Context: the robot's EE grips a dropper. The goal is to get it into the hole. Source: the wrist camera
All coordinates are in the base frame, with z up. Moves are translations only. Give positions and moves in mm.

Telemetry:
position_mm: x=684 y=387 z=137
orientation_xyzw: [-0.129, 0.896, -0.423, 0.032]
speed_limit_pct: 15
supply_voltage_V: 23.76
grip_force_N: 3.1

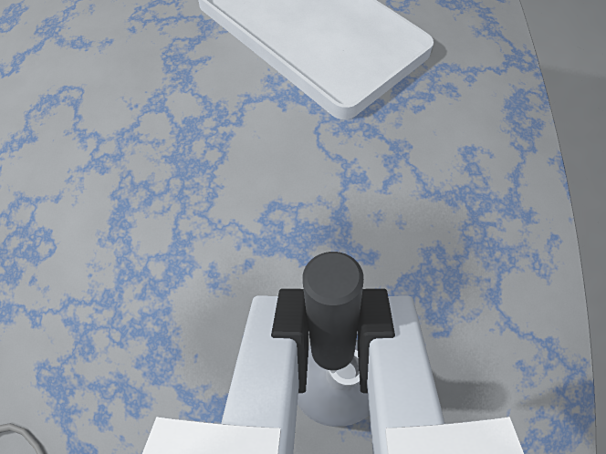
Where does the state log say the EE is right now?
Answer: x=684 y=387 z=137

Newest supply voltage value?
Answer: 23.76 V
